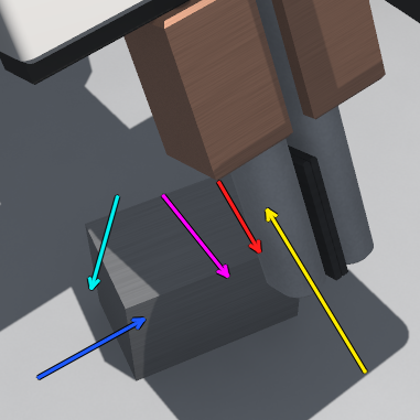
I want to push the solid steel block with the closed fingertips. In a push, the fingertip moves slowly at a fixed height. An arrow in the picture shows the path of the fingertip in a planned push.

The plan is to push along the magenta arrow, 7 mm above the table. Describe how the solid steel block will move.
It slides, and turns clockwise by about 15° (seen from above).
